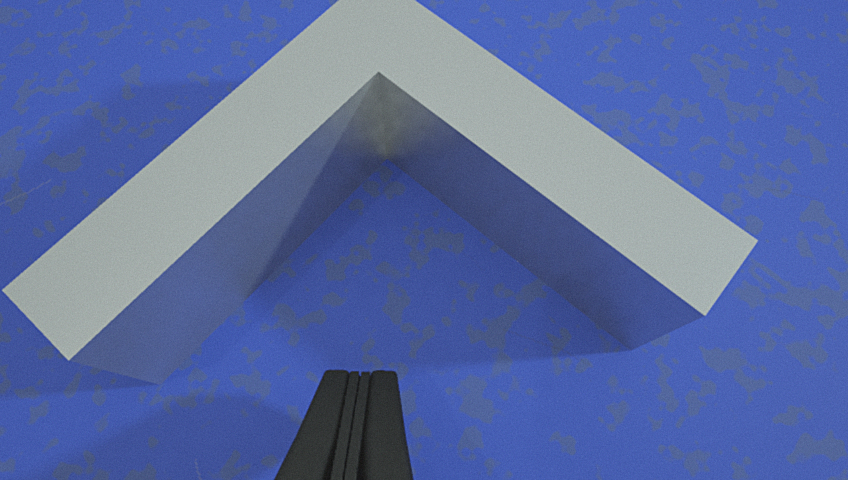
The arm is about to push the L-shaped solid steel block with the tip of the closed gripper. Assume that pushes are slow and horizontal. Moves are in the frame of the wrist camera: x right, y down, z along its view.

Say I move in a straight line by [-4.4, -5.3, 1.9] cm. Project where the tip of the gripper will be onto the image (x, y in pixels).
[162, 127]

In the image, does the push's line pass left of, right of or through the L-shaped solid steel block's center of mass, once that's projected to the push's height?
Left of it

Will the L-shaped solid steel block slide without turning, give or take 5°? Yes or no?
No
